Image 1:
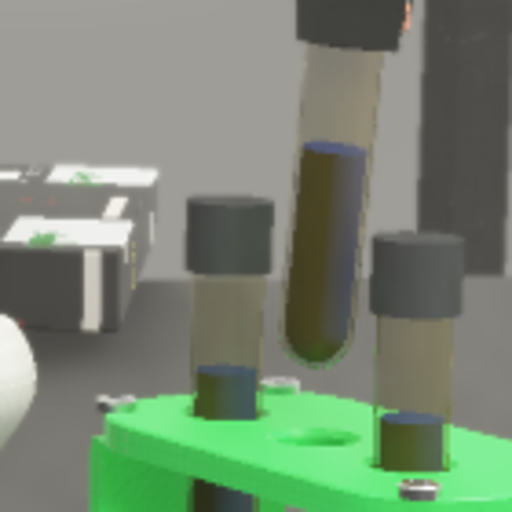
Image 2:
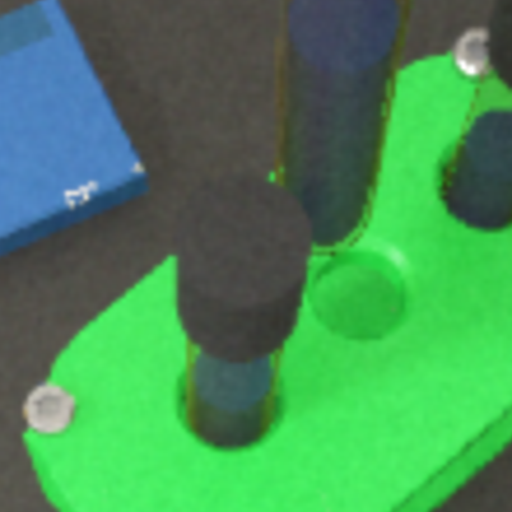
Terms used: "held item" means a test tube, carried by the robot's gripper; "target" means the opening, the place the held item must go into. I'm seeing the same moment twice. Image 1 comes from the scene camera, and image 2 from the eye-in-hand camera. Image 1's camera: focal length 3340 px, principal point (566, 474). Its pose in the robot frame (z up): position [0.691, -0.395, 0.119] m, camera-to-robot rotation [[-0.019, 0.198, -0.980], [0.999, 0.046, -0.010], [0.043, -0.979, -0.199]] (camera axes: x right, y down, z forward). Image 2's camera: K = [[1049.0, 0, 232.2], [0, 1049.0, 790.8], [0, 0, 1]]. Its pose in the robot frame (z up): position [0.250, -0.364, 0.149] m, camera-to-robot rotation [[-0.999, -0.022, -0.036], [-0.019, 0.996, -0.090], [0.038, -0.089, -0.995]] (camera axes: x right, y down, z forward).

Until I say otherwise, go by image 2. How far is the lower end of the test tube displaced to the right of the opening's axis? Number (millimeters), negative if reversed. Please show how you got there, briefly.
Lower end at (321, 228), opening at (361, 287)
Gap along the axis ≈ 11.1 mm
Pushed straight in, it lands at (310, 285)
Its miss has a component of 50.0 px to the left
Scale that way ≈ 8.31 px/mm
Offset = 50.0 / 8.31 = 6.0 mm
Answer: -6.0

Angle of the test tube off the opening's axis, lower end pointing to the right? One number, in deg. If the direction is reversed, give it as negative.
3

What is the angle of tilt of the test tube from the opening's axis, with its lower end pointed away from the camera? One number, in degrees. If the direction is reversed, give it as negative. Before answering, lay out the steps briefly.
If it were straight, the test tube would be seen about 34° from end-on
It's seen about 29° from end-on
Its rear end leans 34 - 29 = 5° nearer to the camera, so its lower end points further from the camera
Answer: 5
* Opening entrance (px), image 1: (314, 437)
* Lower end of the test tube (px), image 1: (312, 366)
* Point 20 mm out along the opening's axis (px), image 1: (318, 296)
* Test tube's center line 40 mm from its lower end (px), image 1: (341, 79)
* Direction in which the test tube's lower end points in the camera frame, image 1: [-0.12, 0.96, 0.26]
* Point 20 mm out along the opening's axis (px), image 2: (393, 176)
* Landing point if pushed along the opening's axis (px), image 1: (310, 445)

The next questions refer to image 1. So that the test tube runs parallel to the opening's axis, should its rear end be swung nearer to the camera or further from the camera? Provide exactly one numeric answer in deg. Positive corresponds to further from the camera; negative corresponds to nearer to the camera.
4

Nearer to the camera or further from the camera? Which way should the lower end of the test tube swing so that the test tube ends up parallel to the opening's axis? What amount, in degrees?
Nearer, 4 deg

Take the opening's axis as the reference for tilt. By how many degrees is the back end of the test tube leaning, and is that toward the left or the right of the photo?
4°, toward the right.

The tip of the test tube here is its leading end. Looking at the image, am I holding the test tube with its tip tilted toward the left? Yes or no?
Yes
